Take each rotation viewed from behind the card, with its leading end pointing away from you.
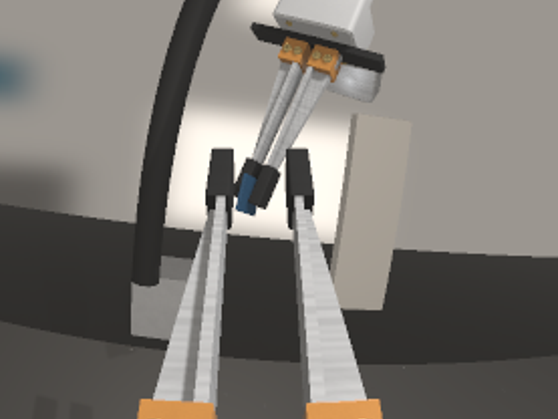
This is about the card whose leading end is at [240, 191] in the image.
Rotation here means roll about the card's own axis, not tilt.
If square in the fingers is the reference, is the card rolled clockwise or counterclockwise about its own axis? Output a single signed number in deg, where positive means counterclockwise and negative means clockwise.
-10
